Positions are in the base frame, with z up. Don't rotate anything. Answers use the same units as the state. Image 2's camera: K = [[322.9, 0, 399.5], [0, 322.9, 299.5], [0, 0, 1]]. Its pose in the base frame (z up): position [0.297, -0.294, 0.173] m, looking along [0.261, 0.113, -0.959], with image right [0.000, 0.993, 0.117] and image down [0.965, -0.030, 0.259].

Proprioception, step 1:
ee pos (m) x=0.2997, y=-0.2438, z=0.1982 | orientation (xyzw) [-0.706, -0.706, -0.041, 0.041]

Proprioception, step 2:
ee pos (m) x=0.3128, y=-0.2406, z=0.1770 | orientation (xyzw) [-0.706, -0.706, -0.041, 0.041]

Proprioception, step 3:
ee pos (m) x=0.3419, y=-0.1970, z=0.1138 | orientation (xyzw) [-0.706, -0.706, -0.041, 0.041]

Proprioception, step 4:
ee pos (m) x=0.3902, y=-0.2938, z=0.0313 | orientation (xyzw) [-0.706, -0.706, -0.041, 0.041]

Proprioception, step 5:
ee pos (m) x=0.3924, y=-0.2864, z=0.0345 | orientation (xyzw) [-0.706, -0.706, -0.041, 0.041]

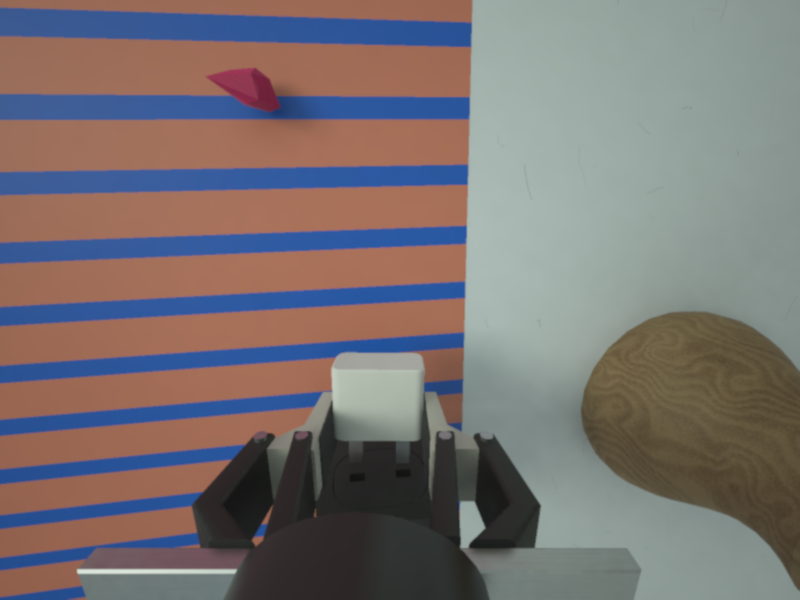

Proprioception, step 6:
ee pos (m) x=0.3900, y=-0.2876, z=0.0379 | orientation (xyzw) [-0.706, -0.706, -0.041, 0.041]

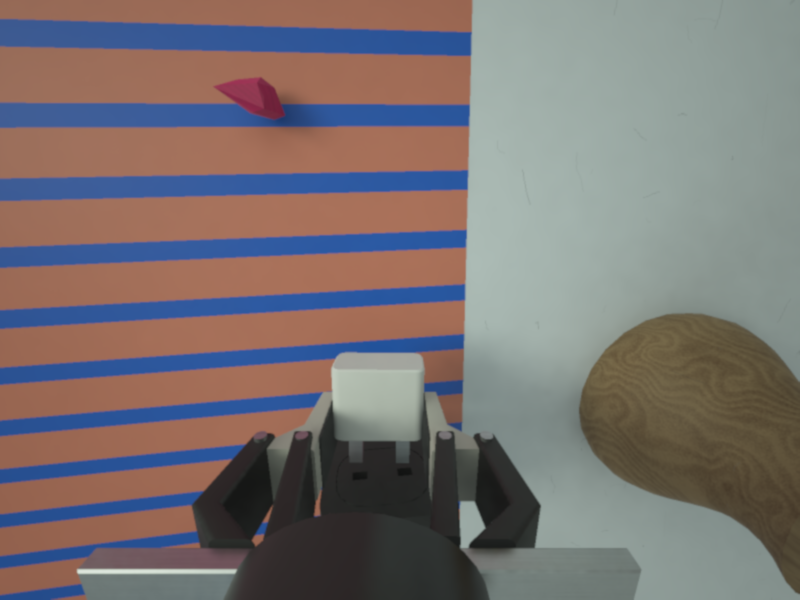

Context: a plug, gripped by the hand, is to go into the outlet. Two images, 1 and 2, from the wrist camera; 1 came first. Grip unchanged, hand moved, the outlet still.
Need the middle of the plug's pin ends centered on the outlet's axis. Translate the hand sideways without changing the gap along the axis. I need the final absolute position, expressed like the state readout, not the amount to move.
x=0.3900, y=-0.2862, z=0.0366
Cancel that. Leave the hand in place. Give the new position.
x=0.3900, y=-0.2876, z=0.0379
